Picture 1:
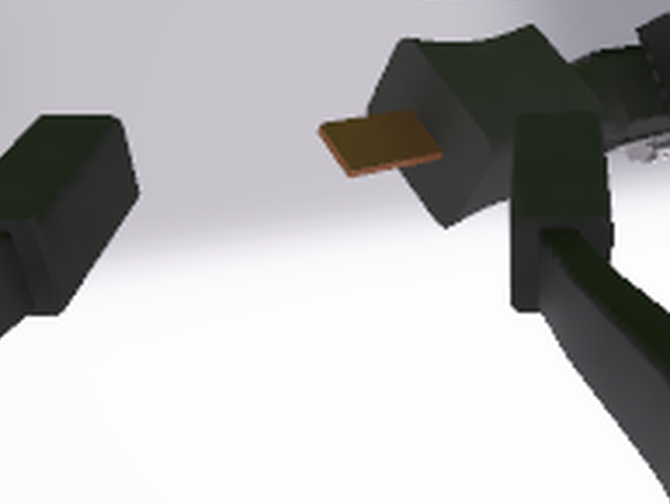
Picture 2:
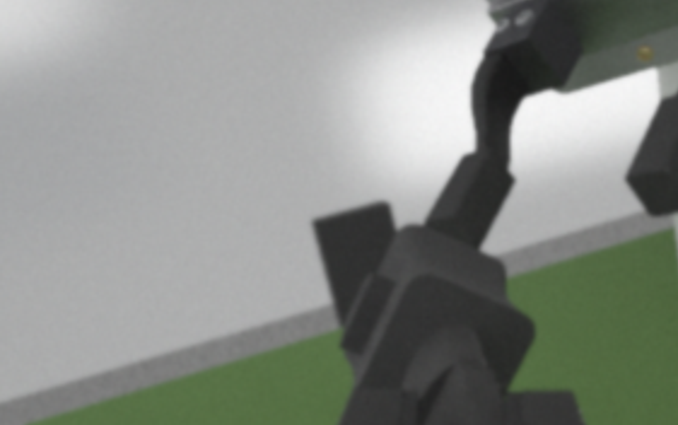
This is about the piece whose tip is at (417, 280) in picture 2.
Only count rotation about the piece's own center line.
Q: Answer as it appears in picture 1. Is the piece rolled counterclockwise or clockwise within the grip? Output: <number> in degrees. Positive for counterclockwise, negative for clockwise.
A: 25

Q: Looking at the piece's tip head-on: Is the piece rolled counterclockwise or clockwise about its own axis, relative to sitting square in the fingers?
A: Counterclockwise

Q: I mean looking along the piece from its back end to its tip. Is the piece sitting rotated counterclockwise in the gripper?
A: No

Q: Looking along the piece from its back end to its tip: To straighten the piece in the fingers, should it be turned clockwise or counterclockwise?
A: Counterclockwise
